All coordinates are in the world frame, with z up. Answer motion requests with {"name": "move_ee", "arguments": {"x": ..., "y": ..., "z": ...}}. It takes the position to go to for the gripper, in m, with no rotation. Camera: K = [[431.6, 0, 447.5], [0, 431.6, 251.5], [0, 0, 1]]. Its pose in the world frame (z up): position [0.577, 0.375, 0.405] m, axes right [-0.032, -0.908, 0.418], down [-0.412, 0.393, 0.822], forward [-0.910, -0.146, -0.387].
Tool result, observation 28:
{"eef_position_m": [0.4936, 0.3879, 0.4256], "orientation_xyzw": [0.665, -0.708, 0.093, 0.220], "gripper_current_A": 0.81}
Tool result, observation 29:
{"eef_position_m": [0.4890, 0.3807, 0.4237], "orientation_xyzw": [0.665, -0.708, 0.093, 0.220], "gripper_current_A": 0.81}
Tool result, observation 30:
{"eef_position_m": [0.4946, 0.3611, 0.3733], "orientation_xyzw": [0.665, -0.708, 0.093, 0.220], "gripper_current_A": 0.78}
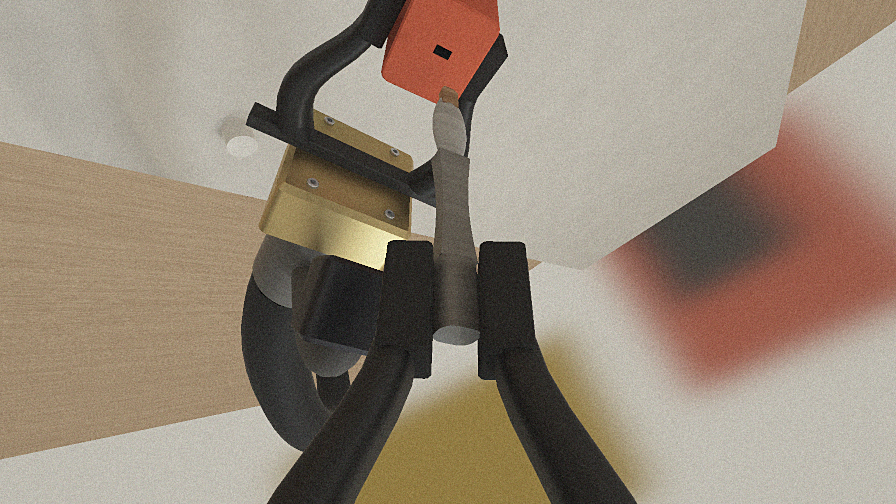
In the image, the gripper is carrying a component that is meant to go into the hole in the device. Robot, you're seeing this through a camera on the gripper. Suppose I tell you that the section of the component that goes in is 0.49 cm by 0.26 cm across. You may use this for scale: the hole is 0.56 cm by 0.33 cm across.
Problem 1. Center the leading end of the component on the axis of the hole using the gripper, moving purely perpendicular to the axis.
{"name": "move_ee", "arguments": {"x": 0.4943, "y": 0.3631, "z": 0.3724}}
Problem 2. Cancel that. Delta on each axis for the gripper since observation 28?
[0.0010, -0.0268, -0.0523]
